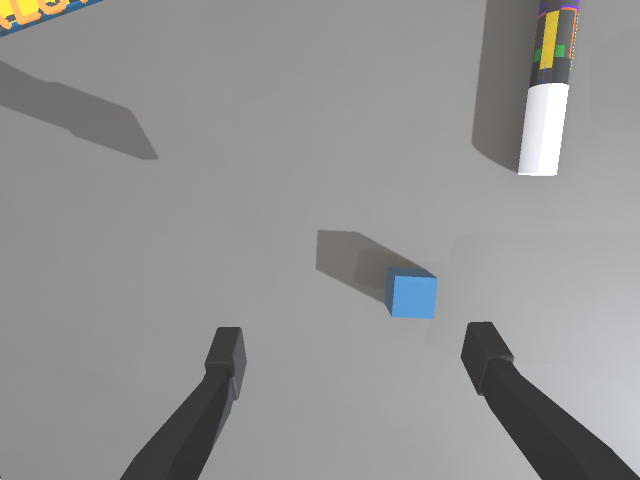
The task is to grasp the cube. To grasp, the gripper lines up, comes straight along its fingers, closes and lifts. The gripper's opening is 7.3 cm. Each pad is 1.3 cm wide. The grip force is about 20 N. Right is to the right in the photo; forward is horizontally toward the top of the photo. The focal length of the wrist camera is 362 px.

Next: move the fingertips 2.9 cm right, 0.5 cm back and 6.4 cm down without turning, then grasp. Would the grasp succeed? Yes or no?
Yes
